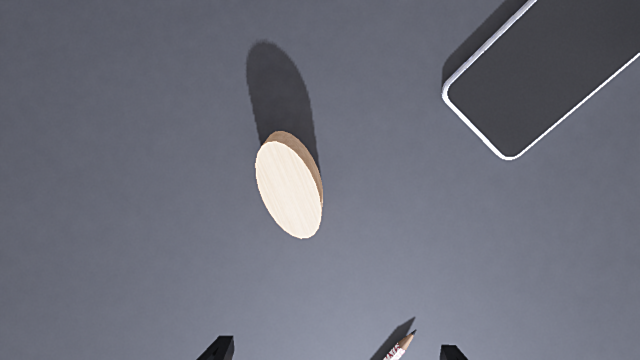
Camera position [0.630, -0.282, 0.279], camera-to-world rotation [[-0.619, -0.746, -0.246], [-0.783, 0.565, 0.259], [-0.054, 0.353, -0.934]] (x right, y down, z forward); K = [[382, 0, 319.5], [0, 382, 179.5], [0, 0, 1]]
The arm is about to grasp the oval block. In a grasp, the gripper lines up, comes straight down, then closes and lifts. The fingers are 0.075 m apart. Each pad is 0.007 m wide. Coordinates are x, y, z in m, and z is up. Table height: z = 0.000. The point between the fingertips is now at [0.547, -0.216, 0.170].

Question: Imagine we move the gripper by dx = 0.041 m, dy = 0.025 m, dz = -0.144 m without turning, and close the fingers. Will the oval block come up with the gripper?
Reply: Yes.

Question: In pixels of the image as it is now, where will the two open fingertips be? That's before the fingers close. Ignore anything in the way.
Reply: [223, 169] and [328, 172]

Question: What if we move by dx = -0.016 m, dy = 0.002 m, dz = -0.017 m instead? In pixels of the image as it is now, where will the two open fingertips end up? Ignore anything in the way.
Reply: [266, 338] and [447, 346]

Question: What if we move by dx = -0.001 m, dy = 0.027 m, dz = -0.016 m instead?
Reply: [199, 344] and [375, 352]
